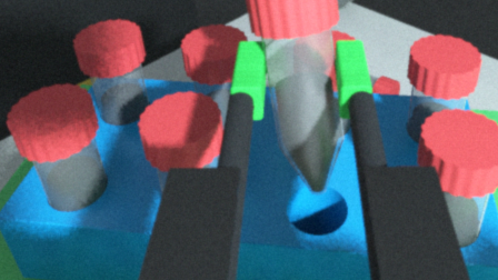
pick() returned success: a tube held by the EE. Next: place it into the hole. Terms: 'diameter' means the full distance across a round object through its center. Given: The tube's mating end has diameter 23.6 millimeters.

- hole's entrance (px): (317, 208)
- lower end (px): (318, 190)
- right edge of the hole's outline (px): (348, 209)
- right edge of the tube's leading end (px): (326, 189)
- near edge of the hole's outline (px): (316, 235)
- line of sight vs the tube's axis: 55 deg
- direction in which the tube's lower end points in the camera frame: [0.13, 0.95, 0.30]
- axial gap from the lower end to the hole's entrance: 17 mm
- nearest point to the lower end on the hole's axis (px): (317, 179)
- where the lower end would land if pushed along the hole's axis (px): (317, 219)
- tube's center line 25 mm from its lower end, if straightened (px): (318, 140)
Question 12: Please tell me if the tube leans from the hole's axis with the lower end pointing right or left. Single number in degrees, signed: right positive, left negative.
7
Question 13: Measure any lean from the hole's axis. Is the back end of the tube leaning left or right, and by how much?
Left, 7°
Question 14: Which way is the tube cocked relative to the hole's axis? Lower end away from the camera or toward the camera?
toward
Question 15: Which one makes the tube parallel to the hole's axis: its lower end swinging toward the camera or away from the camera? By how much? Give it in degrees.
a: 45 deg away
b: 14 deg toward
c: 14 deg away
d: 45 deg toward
c
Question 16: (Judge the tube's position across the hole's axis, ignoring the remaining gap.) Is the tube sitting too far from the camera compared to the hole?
No
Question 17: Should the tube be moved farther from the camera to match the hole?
Yes
